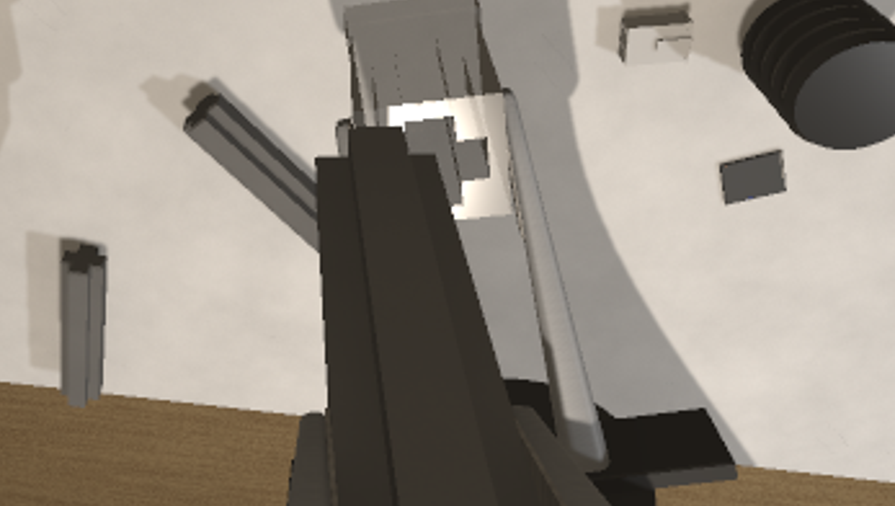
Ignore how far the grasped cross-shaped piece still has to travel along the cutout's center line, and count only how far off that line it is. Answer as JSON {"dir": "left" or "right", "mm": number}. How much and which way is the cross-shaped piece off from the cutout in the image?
{"dir": "left", "mm": 13.0}

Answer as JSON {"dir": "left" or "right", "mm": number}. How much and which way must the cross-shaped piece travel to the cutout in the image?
{"dir": "right", "mm": 13.0}

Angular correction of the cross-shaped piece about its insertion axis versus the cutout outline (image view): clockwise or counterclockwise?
counterclockwise

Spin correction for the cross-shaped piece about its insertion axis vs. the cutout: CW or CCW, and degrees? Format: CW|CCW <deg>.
CCW 8

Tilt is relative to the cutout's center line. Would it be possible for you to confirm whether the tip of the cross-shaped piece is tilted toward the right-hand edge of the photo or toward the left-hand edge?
It is tilted toward the left-hand edge.

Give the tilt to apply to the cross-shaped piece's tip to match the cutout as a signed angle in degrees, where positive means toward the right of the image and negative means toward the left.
+4°

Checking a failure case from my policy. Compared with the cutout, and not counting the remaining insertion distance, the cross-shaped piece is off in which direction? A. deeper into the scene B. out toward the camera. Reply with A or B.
B

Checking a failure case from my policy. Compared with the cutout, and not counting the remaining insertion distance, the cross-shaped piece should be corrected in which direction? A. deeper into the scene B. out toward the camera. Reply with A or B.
A

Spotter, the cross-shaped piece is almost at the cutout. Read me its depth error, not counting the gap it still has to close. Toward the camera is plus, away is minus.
+10.6 mm
